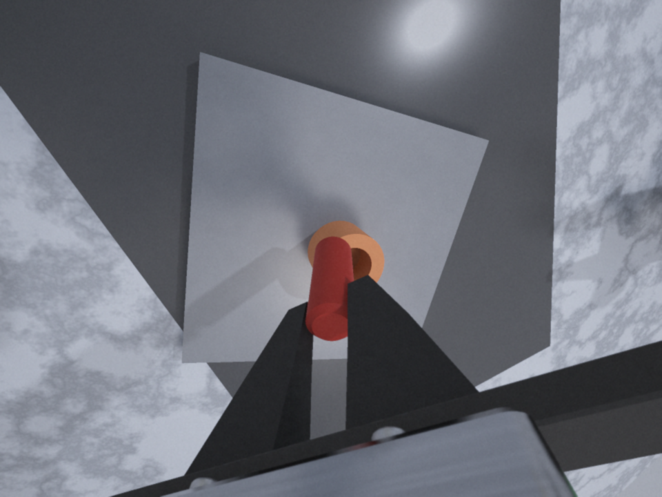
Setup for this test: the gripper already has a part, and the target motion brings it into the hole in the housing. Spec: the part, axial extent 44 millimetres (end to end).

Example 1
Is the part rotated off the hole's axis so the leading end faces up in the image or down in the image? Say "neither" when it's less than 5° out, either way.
Up
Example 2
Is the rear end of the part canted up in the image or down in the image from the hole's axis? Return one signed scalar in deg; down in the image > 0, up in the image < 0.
9
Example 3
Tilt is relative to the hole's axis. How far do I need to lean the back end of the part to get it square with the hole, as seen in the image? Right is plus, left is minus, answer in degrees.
17°
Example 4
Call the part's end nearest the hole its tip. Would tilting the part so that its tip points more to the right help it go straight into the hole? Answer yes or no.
no
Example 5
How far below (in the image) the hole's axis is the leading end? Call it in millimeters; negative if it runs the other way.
-11.2
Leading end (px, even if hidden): [333, 250]
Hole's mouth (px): [352, 267]
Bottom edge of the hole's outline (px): [351, 286]
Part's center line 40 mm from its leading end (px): [331, 317]
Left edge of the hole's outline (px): [331, 270]
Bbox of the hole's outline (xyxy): [331, 247, 371, 286]
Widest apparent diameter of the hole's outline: 42 px
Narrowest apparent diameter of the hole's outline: 36 px
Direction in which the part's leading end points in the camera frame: [0.02, -0.51, 0.86]
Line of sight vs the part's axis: 31°
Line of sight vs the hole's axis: 32°
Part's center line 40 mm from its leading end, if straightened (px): [371, 297]
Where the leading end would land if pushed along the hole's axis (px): [330, 247]
